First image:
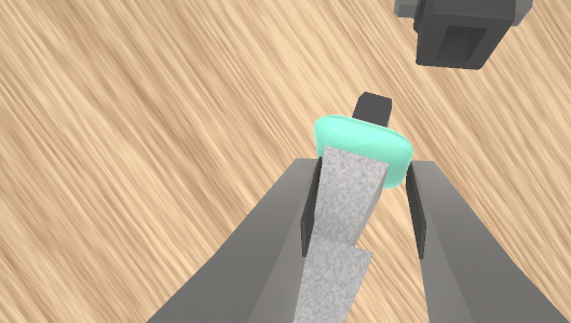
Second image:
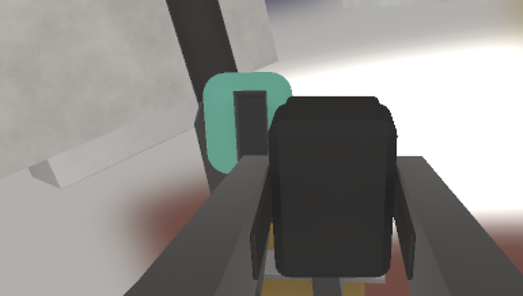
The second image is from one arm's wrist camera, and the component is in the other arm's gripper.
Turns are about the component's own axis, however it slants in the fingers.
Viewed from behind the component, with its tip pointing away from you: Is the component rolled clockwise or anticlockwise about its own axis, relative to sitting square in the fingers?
clockwise
